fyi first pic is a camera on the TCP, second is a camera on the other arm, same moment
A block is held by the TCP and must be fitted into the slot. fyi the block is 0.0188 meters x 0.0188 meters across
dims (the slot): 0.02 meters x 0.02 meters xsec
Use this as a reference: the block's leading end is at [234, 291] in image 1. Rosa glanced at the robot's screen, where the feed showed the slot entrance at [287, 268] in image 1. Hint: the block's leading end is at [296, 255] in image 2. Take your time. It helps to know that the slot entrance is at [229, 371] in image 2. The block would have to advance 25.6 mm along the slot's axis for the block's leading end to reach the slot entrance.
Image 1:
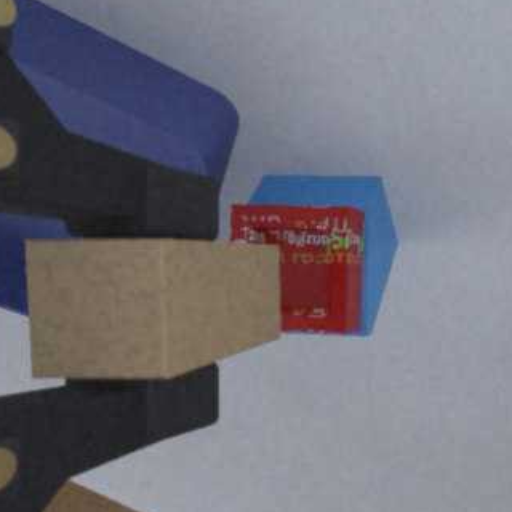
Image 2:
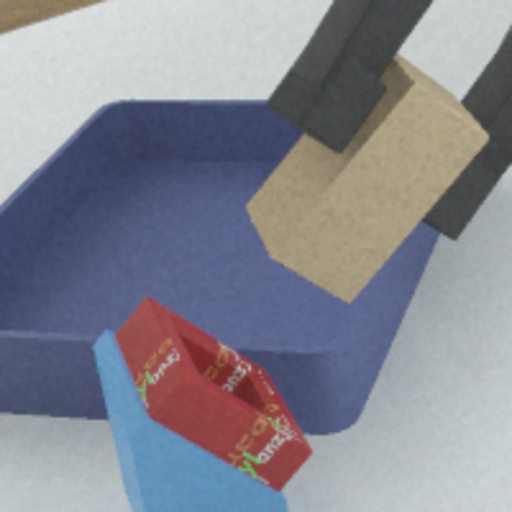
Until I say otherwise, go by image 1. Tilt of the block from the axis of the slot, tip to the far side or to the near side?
far side
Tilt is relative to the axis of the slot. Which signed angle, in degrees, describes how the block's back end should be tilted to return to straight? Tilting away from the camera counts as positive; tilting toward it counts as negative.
+5°
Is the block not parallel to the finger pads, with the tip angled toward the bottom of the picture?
no
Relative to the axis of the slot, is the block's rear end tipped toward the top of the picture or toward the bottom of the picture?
down
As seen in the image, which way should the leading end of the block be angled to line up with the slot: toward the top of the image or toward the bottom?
bottom
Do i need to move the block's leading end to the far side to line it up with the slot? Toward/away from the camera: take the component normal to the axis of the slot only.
yes
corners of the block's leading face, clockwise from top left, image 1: [187, 245], [279, 245], [281, 338], [190, 338]
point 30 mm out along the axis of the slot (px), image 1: [215, 261]
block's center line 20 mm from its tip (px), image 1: [178, 299]
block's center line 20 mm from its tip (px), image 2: [365, 172]
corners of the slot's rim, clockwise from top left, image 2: [176, 322], [253, 370], [283, 422], [202, 373]
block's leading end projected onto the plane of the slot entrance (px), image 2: [208, 361]
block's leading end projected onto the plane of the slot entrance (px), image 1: [292, 291]
